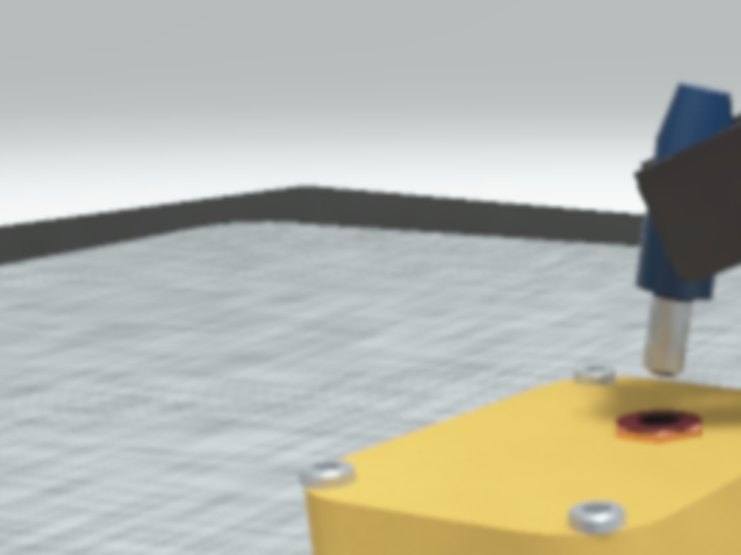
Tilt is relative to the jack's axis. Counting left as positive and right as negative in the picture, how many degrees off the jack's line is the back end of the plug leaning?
-11°
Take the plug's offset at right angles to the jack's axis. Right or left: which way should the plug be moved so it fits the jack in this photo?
left
